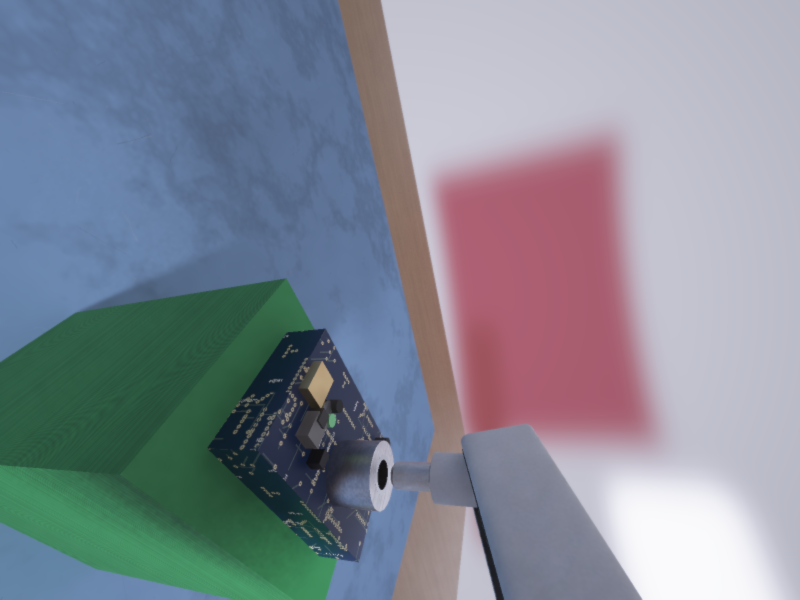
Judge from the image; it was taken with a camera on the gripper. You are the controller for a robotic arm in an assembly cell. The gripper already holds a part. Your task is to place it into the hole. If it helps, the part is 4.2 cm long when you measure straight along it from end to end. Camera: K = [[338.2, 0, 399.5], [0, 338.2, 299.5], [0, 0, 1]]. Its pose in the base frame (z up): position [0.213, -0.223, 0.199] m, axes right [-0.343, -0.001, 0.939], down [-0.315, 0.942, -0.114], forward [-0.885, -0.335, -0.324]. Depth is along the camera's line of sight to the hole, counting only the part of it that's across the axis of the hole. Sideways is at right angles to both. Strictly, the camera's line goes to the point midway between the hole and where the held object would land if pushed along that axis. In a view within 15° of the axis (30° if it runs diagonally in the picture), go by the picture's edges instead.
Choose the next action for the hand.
It's lined up and straight, so push it straight in.
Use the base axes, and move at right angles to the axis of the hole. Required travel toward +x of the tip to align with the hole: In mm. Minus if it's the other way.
0.0
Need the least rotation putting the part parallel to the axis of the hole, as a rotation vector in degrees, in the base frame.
[0, 0, 0]
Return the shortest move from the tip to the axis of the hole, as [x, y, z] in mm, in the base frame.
[0.0, 0.1, 0.0]
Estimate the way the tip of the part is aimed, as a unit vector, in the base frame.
[0.00, 0.00, -1.00]
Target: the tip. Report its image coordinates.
[393, 474]
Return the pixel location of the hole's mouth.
[382, 474]
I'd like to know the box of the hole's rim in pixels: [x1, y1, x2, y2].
[377, 459, 387, 490]
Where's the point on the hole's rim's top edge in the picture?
[383, 459]
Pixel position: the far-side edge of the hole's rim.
[387, 474]
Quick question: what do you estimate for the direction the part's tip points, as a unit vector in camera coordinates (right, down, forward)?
[-0.94, 0.11, 0.32]
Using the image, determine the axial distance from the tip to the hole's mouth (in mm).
3.8 mm
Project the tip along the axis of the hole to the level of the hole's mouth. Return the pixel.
[382, 474]
